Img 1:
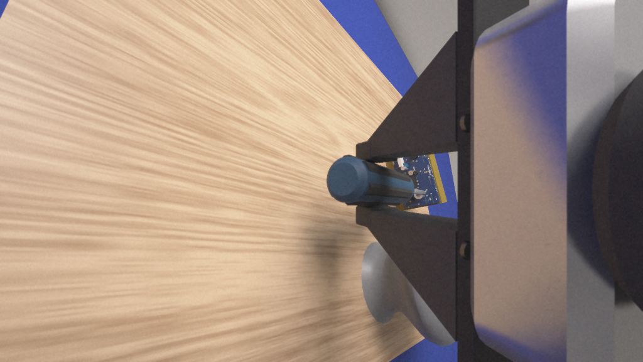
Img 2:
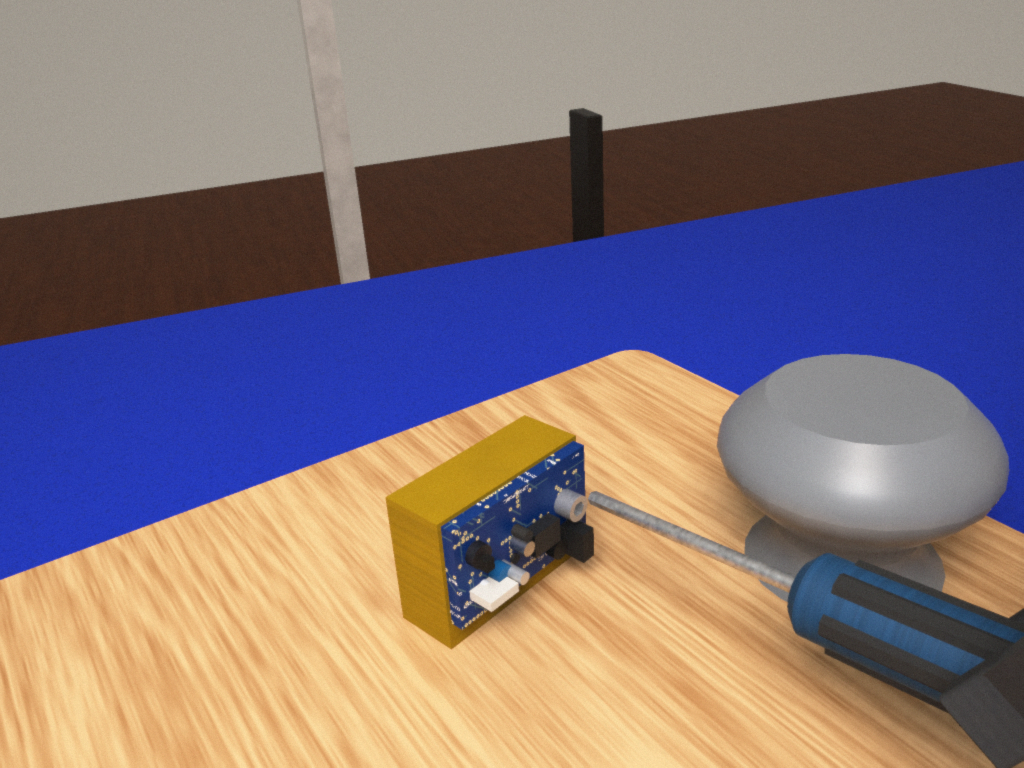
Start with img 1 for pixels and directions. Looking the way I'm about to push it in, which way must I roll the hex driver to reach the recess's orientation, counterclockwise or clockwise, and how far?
Counterclockwise, 14°.

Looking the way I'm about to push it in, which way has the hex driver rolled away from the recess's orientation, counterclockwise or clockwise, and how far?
Clockwise, 14°.

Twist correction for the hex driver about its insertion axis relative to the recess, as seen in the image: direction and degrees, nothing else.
counterclockwise 14°

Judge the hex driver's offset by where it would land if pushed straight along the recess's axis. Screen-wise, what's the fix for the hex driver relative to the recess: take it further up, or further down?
Take it further down on the screen.

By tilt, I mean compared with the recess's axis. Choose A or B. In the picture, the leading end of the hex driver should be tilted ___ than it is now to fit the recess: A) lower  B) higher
B

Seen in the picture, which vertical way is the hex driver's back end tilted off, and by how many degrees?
Up, 4°

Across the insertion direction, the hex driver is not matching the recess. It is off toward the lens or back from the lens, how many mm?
Toward the lens, 6 mm.

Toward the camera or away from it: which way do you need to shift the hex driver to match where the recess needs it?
Away

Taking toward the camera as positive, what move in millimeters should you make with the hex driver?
-6 mm

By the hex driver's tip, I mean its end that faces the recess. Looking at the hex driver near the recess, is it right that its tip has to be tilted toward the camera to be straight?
Yes

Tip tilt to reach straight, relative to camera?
3° toward the camera.

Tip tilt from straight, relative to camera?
3° away from the camera.
